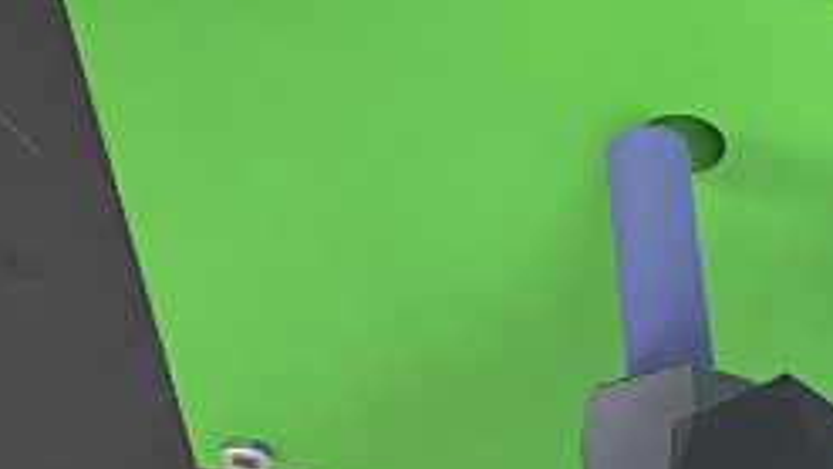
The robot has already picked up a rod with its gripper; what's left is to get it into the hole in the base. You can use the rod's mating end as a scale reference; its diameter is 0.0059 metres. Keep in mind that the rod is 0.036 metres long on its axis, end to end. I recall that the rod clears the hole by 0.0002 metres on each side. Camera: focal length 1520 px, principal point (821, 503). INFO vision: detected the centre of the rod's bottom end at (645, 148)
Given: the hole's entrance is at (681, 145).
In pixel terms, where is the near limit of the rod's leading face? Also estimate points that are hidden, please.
(647, 122)
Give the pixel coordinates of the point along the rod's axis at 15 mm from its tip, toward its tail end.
(666, 334)
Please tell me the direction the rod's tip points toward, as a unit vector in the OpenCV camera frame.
[-0.14, -0.91, 0.39]
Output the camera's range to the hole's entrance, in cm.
11.1 cm
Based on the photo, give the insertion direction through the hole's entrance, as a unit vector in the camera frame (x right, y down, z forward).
[0.00, -0.88, 0.48]
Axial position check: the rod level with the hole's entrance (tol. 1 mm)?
Yes
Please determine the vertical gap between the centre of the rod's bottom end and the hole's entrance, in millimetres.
0.6
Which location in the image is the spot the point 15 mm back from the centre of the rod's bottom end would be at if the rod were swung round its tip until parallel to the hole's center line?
(633, 325)
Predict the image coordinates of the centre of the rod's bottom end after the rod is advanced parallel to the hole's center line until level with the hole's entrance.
(646, 142)
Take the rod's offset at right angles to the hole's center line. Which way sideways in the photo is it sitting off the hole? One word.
left
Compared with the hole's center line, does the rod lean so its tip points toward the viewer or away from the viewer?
Toward
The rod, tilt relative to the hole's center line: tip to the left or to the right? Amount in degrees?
8° left
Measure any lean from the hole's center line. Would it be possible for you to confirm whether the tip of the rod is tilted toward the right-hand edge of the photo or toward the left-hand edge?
It is tilted toward the left-hand edge.
